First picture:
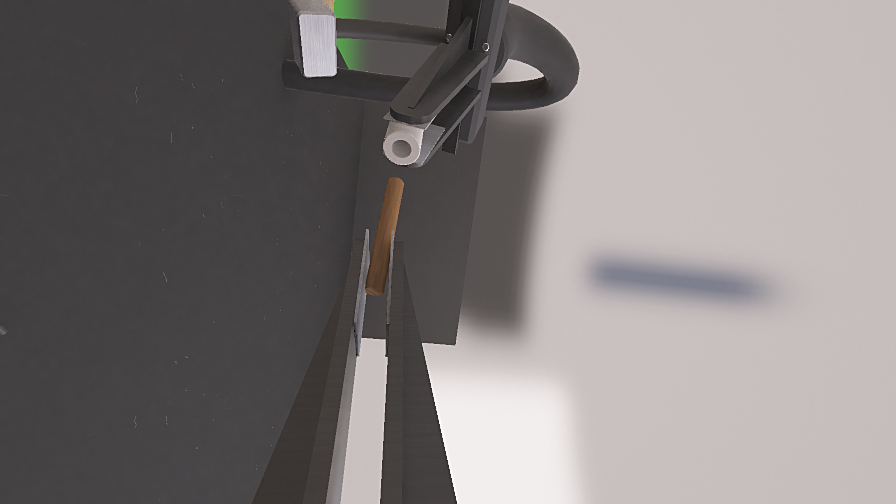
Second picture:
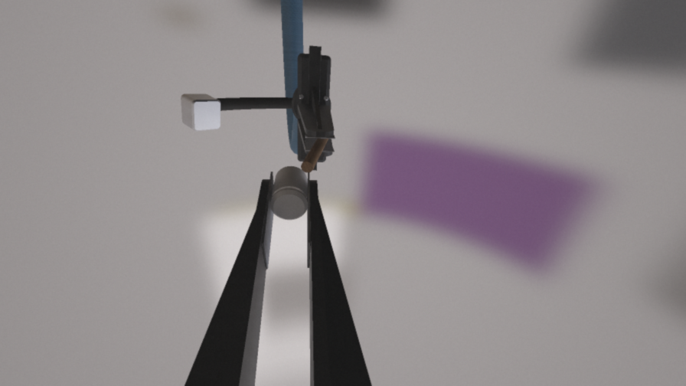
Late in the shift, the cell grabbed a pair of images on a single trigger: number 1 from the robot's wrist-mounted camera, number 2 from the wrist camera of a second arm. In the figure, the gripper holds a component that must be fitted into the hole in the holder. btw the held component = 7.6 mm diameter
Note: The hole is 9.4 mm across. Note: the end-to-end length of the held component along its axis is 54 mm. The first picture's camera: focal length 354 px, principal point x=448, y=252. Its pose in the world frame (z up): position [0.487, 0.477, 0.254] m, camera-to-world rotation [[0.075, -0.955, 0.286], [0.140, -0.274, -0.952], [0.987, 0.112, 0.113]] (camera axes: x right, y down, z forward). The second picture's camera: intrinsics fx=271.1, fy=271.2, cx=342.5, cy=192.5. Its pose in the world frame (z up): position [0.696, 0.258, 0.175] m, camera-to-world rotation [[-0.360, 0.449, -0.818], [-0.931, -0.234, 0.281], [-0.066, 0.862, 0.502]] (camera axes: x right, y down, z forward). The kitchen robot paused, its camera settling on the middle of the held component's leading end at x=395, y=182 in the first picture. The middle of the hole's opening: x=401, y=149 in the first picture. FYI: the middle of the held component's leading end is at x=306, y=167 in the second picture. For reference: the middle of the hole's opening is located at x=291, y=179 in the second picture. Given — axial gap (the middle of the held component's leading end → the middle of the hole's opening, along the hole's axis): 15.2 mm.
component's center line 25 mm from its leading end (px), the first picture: x=386, y=228
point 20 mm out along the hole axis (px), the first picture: x=396, y=172
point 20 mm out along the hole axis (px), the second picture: x=292, y=164
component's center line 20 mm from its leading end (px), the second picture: x=314, y=154
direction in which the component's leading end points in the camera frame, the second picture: [-0.14, 0.52, -0.84]
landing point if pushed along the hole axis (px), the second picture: x=307, y=179
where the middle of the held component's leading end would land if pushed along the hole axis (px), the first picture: x=399, y=165

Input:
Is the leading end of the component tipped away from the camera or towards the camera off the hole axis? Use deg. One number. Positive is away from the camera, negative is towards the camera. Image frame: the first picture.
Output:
-14.8

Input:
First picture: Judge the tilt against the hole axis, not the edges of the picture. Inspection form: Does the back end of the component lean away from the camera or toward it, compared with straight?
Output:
The back end leans 14.8° away from the camera.

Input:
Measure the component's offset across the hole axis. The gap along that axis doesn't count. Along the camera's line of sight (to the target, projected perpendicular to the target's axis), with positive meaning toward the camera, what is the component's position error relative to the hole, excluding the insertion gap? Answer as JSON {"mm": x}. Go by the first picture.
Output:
{"mm": -9}

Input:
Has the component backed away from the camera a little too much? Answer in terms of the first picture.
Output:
Yes

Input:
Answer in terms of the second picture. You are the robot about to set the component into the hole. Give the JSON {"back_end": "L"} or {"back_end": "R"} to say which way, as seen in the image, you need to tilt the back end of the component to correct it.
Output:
{"back_end": "L"}
